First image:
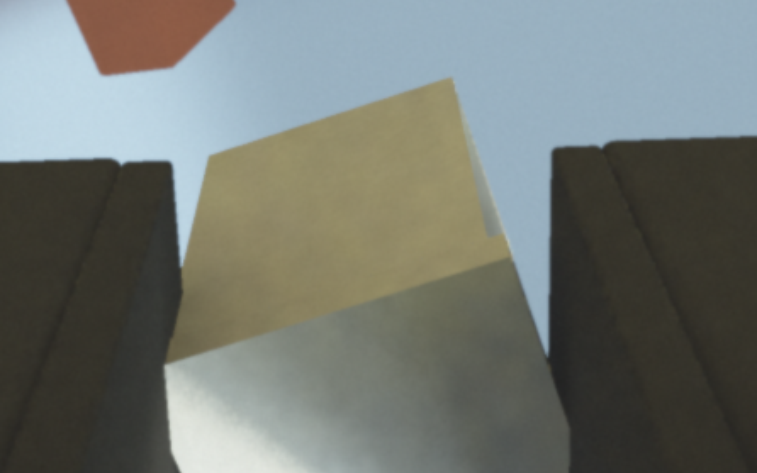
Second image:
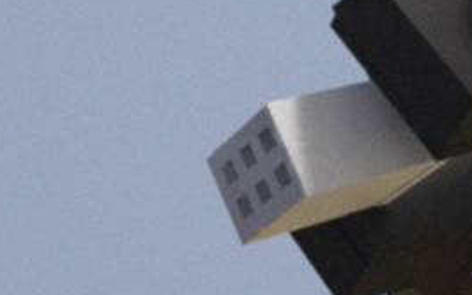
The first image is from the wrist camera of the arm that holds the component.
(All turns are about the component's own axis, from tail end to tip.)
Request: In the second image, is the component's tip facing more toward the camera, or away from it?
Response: toward
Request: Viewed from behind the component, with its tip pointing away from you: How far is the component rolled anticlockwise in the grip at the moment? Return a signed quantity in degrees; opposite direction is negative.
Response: 17
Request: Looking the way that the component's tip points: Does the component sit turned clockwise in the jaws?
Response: no
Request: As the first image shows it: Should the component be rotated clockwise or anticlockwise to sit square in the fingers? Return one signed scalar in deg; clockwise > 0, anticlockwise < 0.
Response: 17
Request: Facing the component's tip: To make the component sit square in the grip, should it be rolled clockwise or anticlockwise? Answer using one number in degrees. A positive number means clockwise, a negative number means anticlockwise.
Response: -17
